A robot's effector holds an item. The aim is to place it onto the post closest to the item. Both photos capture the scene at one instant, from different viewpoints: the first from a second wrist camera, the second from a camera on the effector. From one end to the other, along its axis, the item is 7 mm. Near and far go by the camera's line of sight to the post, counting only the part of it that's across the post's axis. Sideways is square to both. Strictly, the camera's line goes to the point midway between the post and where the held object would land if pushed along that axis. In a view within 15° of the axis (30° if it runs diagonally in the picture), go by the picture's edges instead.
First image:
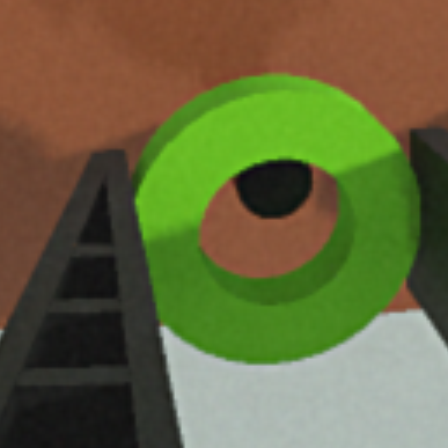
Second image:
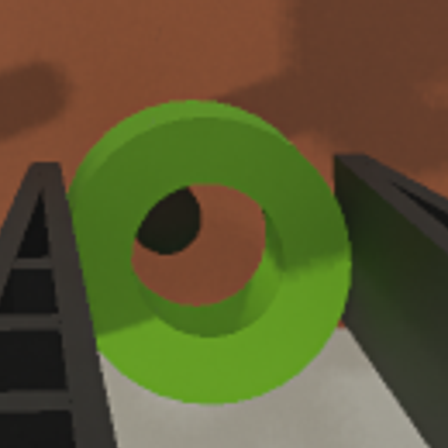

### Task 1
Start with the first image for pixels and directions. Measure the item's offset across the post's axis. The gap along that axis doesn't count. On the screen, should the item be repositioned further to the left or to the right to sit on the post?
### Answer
It should be repositioned further to the right.
